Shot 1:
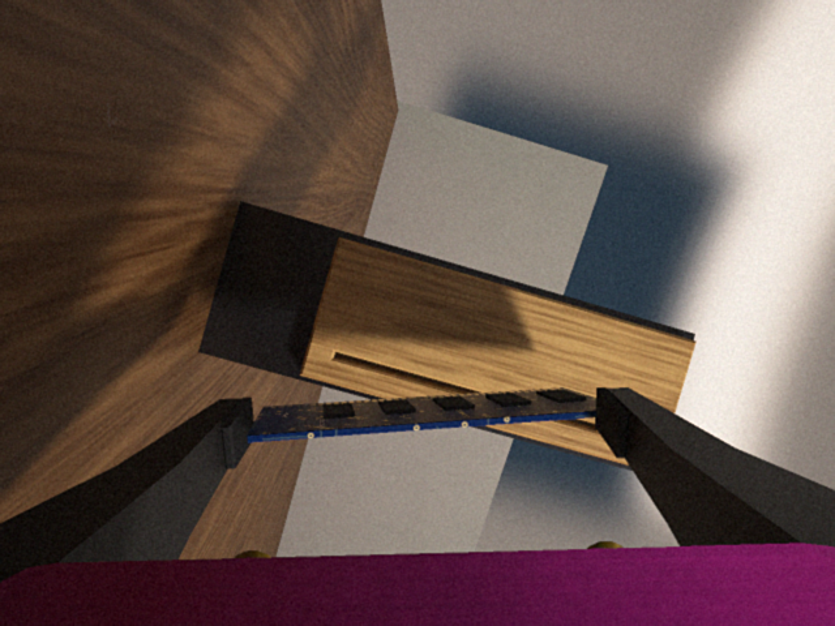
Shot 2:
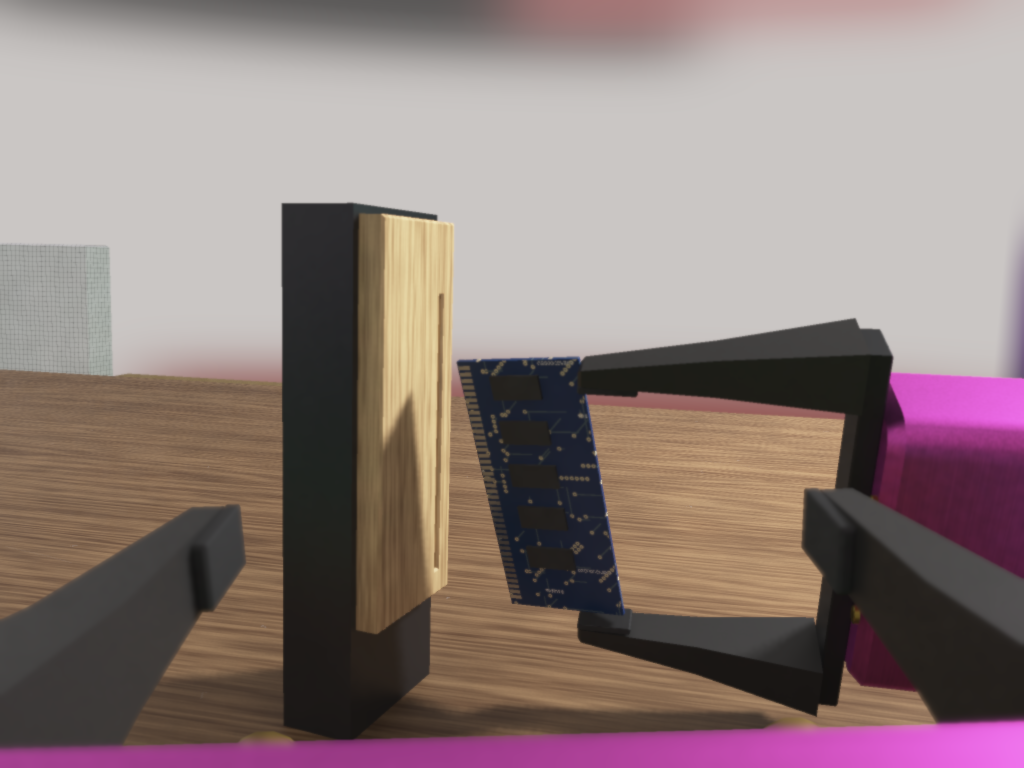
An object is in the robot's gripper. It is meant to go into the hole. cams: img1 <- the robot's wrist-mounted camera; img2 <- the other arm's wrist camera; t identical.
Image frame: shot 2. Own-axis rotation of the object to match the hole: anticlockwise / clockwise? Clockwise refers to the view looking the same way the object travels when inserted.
clockwise
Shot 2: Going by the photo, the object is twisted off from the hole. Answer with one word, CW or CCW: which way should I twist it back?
CW
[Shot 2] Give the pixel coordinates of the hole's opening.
(438, 434)
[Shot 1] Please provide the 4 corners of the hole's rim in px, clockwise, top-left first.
(340, 353), (596, 424), (594, 430), (338, 359)
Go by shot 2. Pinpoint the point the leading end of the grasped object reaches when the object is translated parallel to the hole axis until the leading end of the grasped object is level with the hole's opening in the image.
(443, 482)
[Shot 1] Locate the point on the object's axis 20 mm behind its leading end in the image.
(433, 411)
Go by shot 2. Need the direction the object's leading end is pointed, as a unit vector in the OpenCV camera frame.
[-0.90, 0.01, 0.44]
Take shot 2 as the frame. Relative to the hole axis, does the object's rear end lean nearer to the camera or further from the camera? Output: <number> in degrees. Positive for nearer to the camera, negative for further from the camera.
5
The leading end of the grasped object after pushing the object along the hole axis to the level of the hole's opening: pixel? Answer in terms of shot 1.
(416, 390)
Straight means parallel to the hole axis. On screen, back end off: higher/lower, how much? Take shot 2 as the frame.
Higher, 4°
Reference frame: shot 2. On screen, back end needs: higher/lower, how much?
Lower, 4°
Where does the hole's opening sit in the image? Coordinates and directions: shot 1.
(469, 392)
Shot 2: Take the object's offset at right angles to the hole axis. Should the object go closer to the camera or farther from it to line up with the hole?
Closer
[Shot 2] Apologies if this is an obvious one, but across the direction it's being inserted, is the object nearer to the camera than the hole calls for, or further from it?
further
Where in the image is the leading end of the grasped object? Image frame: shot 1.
(419, 399)
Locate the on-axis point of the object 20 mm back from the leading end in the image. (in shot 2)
(547, 490)
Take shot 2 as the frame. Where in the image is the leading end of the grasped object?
(486, 488)
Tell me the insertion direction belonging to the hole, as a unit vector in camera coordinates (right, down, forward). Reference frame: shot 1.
[-0.06, -0.04, 1.00]
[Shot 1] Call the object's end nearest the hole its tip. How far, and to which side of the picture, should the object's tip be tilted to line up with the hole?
6° to the right
